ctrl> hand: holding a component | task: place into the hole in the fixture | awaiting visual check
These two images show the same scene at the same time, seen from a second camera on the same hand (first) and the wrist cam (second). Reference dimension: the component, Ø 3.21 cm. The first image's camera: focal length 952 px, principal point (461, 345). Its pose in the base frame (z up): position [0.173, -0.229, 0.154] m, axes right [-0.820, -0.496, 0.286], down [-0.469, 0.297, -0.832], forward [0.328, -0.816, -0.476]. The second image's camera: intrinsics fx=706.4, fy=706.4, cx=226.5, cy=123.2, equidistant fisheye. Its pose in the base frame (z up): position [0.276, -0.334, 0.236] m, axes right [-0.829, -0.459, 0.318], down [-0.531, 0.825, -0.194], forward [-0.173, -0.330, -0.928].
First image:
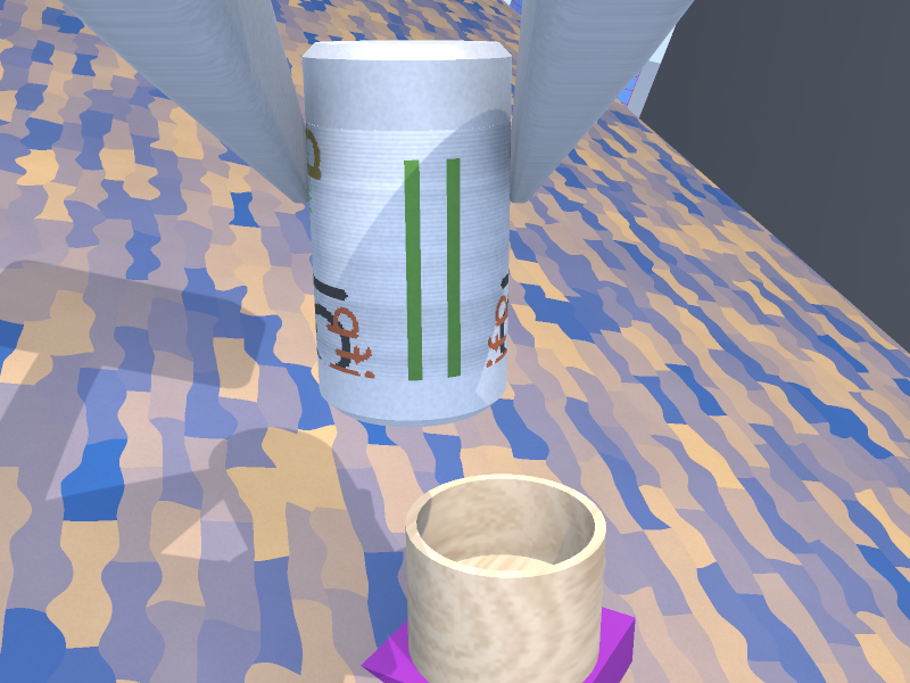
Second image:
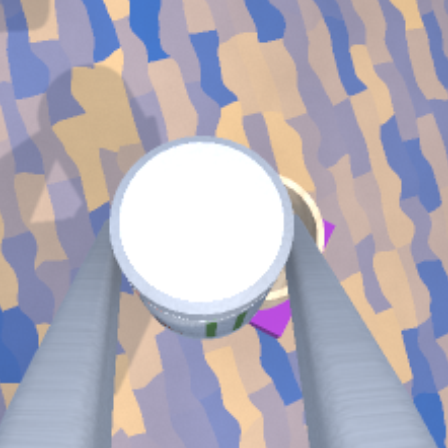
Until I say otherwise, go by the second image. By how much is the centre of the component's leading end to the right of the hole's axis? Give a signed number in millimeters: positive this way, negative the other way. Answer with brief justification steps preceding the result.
Leading end at (203, 276), hole at (258, 234)
Gap along the axis ≈ 35.3 mm
Pushed straight in, it lands at (204, 294)
Its miss has a component of 54.7 px to the left
Scale that way ≈ 3.33 px/mm
Offset = 54.7 / 3.33 = 16.4 mm
So: -16.4
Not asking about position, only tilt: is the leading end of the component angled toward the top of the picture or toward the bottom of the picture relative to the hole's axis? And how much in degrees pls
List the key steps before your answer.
Leading end at (203, 276)
50 mm back along its center line: (201, 230)
If it were straight, that would be at (202, 235)
The difference has a component of 5.2 px toward the top of the picture
At about 5.4 px/mm, that's 5.2 / 5.4 = 1.0 mm
Its rear end leans asin(1.0 / 50) = 1° that way, so its leading end points toward the bottom of the picture
So: down, 1°
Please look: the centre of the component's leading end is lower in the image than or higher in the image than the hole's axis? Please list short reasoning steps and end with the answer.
Leading end at (203, 276), hole at (258, 234)
Gap along the axis ≈ 35.3 mm
Pushed straight in, it lands at (204, 294)
Its miss has a component of 59.8 px toward the bottom of the picture
Scale that way ≈ 3.26 px/mm
Offset = 59.8 / 3.26 = 18.3 mm
So: lower
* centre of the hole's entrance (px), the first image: (505, 520)
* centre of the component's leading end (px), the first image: (413, 394)
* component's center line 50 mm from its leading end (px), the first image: (408, 96)
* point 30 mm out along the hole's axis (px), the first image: (507, 383)
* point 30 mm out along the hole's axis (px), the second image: (266, 211)
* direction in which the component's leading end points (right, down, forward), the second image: [-0.03, 0.38, 0.93]
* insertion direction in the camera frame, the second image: [-0.03, 0.36, 0.93]
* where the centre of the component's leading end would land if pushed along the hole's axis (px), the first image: (416, 569)
